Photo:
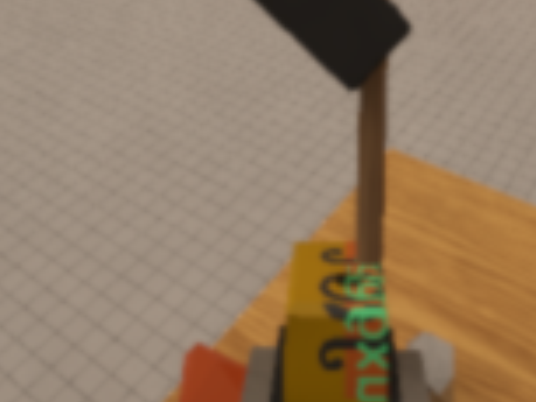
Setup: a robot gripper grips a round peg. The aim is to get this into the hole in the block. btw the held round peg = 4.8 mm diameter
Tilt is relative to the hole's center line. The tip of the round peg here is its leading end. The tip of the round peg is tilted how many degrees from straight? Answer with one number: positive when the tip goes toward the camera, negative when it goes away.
-4°
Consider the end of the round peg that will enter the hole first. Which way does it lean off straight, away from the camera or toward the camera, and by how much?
Away from the camera, 4°
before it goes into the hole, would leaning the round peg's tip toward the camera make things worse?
no
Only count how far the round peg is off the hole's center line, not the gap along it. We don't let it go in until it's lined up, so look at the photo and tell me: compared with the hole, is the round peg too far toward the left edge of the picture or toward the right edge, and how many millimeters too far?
Toward the right edge, 3 mm
